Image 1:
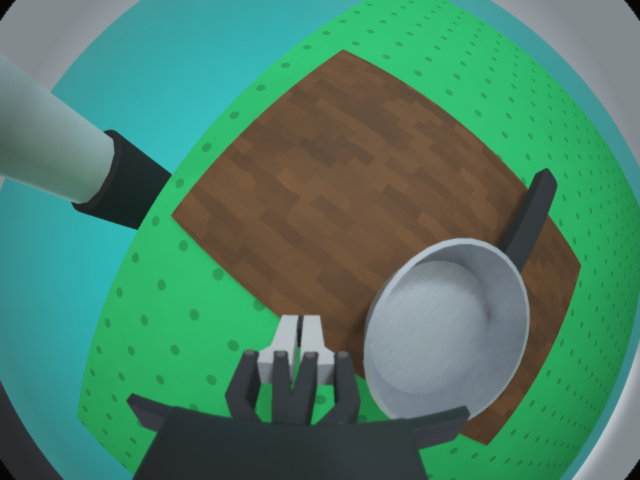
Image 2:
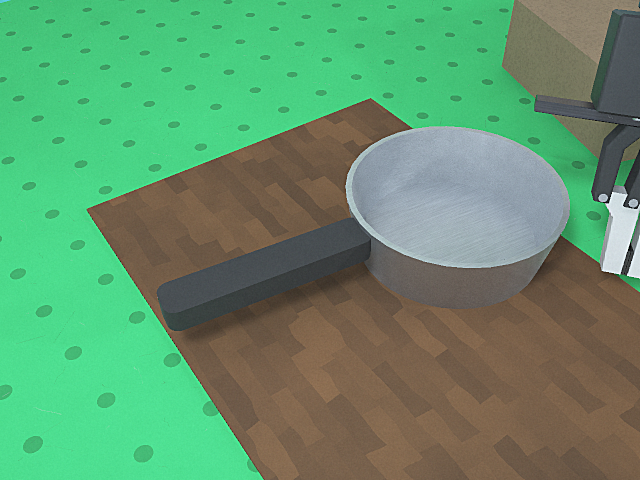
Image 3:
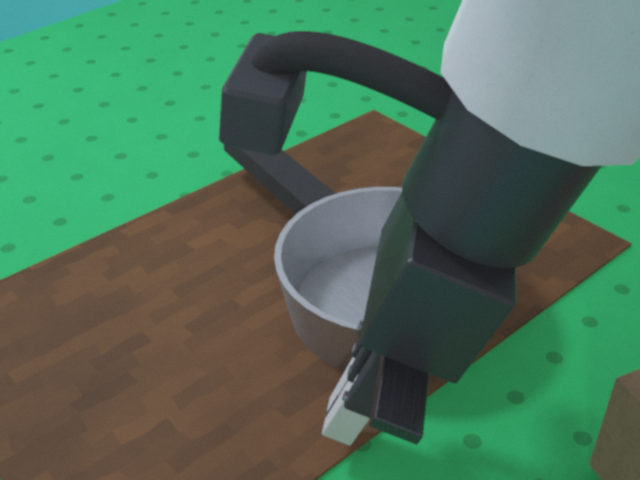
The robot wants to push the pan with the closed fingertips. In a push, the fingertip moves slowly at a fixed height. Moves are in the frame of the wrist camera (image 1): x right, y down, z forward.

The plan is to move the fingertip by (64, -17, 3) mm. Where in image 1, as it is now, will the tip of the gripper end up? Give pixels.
(401, 296)

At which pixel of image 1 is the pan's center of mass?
(452, 323)

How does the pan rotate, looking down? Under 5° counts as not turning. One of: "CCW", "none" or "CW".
CW
